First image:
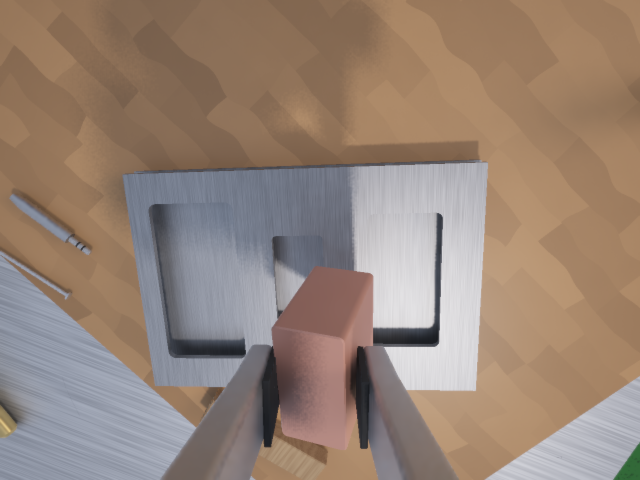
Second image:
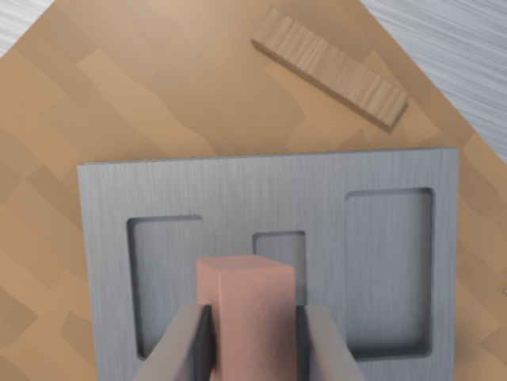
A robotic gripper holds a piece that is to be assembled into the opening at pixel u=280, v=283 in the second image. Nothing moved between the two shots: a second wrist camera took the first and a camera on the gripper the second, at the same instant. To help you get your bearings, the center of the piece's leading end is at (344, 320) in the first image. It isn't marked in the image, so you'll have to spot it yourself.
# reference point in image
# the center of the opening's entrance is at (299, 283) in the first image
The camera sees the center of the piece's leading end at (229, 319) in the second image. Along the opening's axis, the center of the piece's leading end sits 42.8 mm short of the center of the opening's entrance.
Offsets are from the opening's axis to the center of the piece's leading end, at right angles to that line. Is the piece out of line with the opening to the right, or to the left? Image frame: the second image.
left
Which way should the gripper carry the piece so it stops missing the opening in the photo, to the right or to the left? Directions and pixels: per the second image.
It should carry it to the right.
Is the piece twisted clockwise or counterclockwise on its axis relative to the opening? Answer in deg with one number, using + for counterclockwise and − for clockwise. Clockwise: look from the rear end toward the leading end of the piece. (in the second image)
-2.4
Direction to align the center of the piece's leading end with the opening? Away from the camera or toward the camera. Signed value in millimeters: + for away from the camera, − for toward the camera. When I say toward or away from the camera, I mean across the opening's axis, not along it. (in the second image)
3.6
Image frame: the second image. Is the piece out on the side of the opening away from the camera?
No
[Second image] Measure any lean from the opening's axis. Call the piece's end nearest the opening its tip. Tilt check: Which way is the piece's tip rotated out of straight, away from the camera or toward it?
The tip is rotated 9.2° away from the camera.
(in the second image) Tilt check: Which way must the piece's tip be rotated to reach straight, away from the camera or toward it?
The tip must be rotated 9.2° toward the camera.
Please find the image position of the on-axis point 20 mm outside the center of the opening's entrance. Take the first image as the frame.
(293, 298)
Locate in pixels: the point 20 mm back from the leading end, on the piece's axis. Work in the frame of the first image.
(330, 350)
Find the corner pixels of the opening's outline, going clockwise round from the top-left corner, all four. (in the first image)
(271, 236), (322, 235), (326, 329), (278, 328)
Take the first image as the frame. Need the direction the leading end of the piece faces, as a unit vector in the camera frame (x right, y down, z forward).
[0.32, -0.42, 0.85]
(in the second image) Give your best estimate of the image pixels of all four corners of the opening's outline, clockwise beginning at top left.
(251, 232), (306, 230), (308, 331), (256, 334)
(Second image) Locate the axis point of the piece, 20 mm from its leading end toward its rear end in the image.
(242, 331)
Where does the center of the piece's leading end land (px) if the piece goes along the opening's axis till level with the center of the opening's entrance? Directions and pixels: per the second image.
(229, 283)
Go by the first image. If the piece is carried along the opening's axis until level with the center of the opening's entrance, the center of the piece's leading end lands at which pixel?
(347, 285)
